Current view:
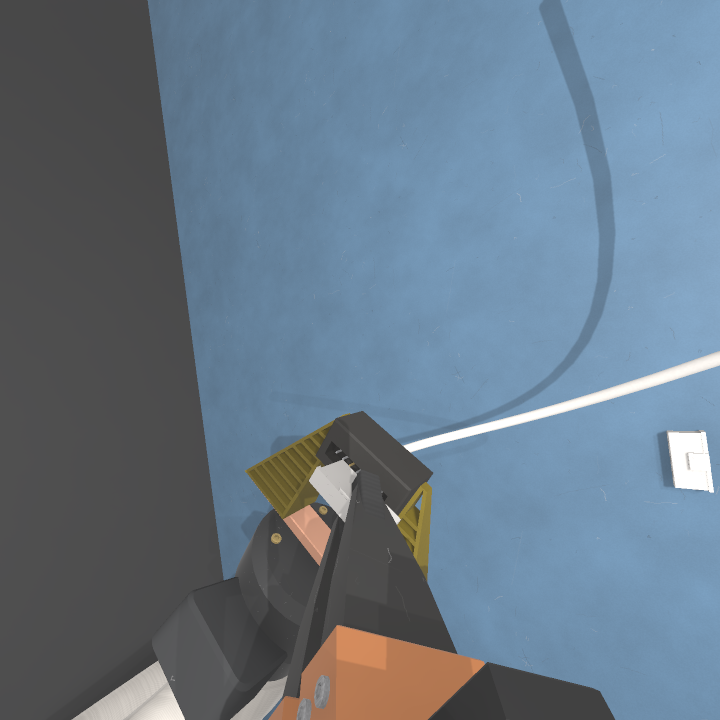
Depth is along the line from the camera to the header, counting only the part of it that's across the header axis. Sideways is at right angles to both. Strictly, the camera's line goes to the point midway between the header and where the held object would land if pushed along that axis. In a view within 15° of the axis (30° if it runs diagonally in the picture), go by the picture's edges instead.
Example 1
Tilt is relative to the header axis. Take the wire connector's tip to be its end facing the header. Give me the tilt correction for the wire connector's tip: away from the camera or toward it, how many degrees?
Toward the camera, 2°
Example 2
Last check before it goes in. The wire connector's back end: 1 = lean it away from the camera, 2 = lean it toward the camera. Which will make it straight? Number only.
1
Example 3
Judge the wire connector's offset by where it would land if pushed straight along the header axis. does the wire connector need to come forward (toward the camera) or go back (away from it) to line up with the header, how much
back, 4 mm
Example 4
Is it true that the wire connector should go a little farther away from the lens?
Yes
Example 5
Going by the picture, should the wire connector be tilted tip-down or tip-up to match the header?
tip-up
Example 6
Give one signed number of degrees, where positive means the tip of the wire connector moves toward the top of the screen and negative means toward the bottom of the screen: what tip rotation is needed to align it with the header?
2
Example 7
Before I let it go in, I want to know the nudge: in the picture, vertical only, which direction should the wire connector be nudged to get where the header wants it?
Up
